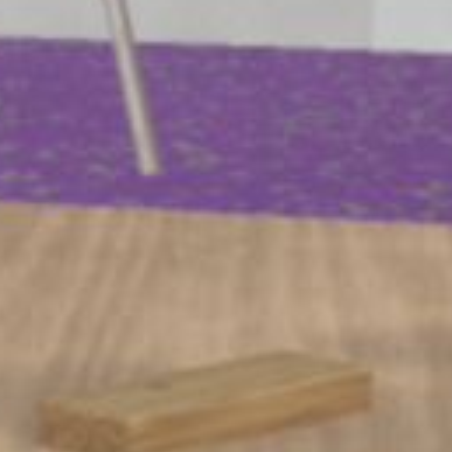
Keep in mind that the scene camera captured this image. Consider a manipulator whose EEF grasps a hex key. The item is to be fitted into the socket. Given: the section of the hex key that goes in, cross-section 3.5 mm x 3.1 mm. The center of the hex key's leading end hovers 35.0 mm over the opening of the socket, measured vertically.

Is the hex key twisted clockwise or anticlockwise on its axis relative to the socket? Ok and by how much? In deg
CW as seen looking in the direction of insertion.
Can't tell exactly from this view: probably between 25.0° clockwise and 50.0° anticlockwise. I'd look again from closer, or from another side.
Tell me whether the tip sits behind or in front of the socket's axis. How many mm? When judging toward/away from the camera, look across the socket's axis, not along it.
Hard to tell from this view: somewhere between 3.0 mm in front and 9.0 mm behind. A closer look or another angle would help.
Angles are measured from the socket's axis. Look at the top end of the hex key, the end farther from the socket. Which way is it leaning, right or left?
Left
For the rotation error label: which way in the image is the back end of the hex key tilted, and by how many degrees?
Left, 14.3°
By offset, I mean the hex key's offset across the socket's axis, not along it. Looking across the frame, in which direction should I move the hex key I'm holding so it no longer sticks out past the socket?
To the right.
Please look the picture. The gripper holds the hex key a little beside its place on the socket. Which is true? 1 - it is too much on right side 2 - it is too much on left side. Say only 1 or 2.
2
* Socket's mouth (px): [159, 387]
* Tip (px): [151, 172]
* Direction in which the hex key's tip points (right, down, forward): [0.19, 0.96, 0.19]
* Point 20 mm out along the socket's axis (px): [164, 266]
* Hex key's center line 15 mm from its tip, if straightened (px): [155, 81]
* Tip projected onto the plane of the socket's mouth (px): [141, 383]
